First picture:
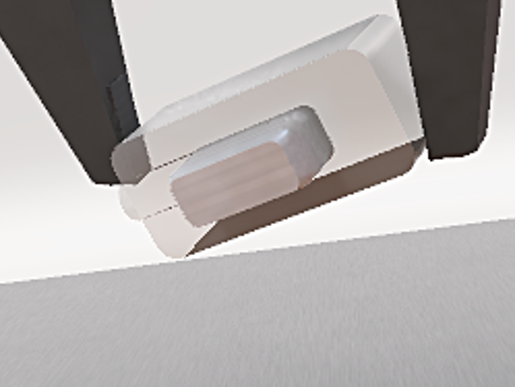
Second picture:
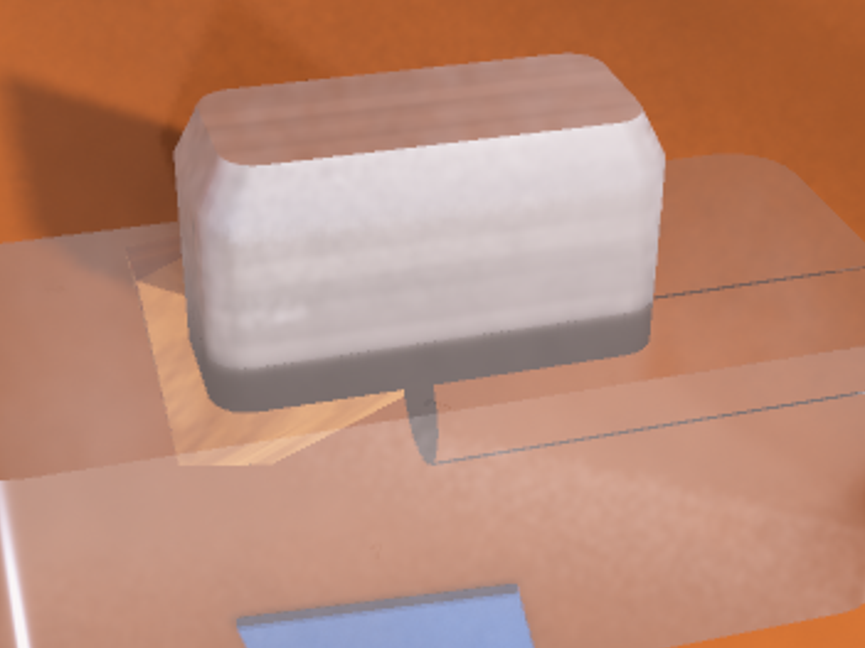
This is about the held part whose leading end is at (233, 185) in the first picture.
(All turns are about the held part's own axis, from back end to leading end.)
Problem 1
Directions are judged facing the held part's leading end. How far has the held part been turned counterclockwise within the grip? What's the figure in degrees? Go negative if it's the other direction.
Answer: 16

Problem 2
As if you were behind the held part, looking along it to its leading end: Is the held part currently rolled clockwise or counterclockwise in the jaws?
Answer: Clockwise

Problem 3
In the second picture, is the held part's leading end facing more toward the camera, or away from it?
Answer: Toward

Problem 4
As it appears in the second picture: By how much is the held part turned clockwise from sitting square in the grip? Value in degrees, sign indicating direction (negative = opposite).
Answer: -16

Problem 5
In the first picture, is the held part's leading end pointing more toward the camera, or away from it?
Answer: Toward
